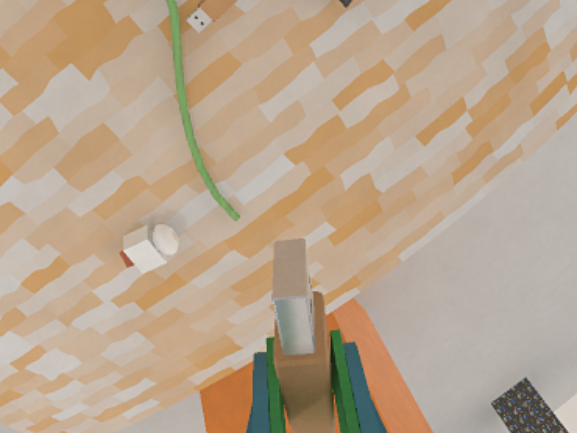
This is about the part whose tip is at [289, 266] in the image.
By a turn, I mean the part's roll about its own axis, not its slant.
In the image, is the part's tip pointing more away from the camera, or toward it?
toward
